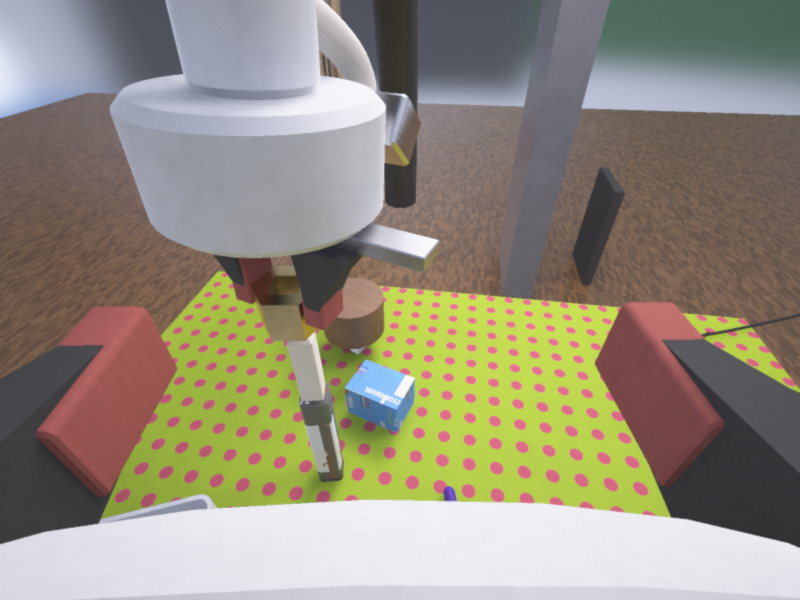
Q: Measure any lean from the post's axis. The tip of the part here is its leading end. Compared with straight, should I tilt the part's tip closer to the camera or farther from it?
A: Closer to the camera.
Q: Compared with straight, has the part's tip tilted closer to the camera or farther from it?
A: Farther from the camera.
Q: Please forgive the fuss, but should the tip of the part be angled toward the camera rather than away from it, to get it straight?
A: Yes
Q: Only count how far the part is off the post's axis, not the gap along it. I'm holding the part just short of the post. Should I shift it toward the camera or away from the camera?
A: I should shift it away from the camera.
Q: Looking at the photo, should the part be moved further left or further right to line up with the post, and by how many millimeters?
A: Further right, 1 mm
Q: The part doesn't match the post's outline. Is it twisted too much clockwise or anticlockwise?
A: clockwise
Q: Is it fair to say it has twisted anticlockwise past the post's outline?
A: No
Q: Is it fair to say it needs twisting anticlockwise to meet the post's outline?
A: Yes
